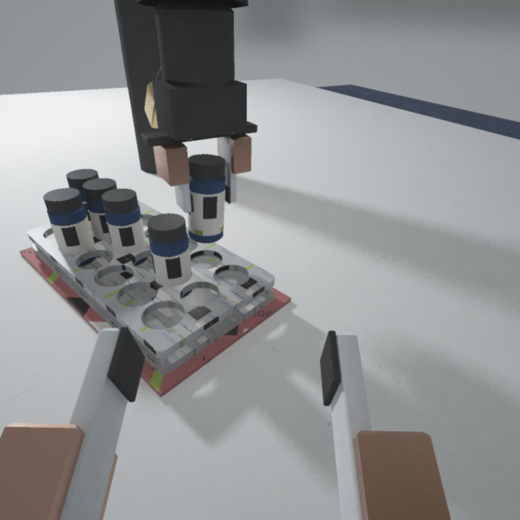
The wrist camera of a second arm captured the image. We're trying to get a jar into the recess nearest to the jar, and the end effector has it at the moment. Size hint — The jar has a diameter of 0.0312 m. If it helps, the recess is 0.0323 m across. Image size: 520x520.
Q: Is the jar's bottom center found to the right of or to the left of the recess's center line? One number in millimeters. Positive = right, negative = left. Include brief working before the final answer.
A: Bottom at [205, 235], recess at [205, 259]
Gap along the axis ≈ 24.3 mm
Pushed straight in, it lands at [207, 258]
Its miss has a component of 2.4 px right
Scale that way ≈ 1.08 px/mm
Offset = 2.4 / 1.08 = 2.2 mm
Answer: 2.2
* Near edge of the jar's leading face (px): [206, 243]
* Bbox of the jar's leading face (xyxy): [190, 228, 221, 243]
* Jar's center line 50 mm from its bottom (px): [206, 182]
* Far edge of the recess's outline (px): [204, 250]
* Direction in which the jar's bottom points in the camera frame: [-0.09, 0.84, 0.53]
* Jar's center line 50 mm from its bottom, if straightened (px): [202, 183]
